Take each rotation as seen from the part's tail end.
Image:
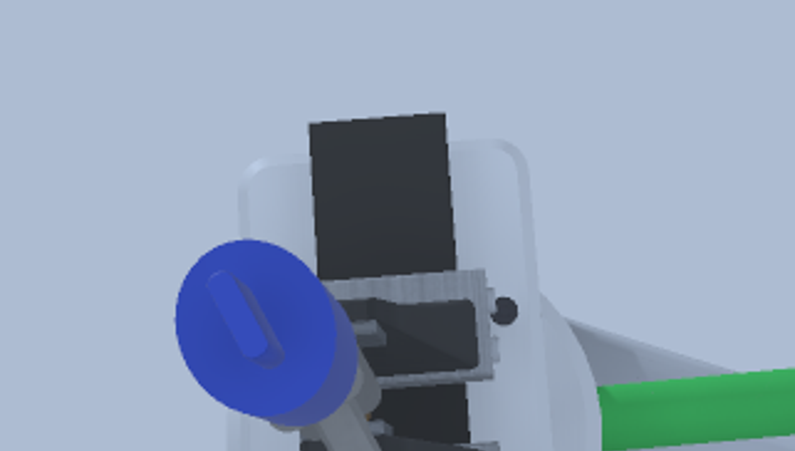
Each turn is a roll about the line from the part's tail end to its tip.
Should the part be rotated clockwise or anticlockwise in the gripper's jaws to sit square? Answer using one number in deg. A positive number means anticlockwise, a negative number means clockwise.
25.2
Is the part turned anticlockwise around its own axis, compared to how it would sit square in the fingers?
no
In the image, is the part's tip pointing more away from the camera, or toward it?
toward
